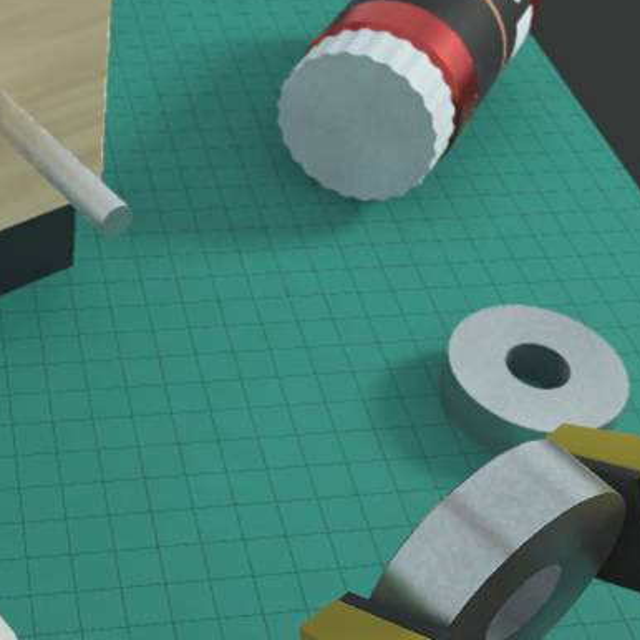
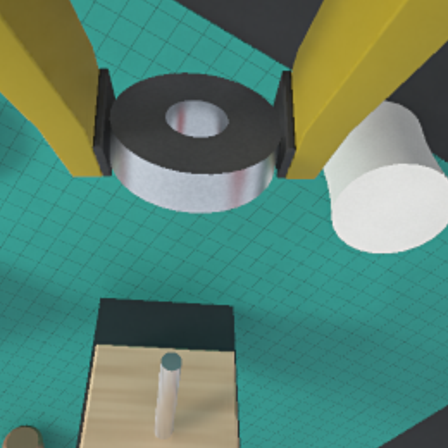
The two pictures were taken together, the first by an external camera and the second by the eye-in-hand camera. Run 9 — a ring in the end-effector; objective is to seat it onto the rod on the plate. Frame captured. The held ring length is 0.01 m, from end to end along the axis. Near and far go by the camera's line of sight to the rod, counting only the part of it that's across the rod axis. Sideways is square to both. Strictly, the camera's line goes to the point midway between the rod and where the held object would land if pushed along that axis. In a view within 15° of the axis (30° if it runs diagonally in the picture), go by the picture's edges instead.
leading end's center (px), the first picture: [463, 547]
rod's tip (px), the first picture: [117, 221]
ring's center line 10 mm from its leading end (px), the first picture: [522, 603]
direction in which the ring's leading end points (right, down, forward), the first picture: [-0.58, -0.55, 0.60]
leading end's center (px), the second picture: [192, 155]
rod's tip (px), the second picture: [171, 361]
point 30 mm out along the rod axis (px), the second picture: [179, 295]
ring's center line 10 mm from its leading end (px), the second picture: [196, 119]
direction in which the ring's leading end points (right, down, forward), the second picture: [-0.10, 0.79, 0.60]
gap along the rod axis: 77 mm
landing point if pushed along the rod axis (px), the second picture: [169, 358]
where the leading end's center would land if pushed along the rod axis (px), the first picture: [120, 224]
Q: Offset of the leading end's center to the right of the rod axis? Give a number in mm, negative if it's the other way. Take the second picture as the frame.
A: -1
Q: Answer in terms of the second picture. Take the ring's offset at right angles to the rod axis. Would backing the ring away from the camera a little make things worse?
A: Yes
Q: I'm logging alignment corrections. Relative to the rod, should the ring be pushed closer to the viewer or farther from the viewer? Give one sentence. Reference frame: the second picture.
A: It should be pushed closer to the viewer.
